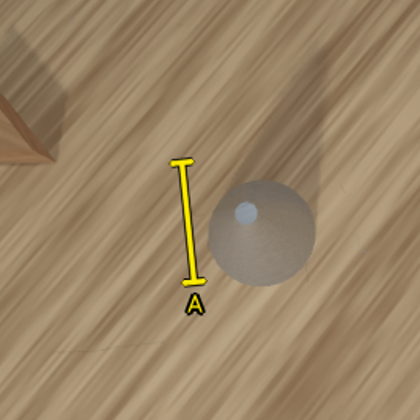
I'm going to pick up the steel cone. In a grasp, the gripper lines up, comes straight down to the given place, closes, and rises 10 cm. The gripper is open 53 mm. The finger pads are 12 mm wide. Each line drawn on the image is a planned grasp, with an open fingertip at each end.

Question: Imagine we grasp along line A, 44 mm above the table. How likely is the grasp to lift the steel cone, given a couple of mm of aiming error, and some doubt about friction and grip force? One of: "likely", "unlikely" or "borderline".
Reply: unlikely
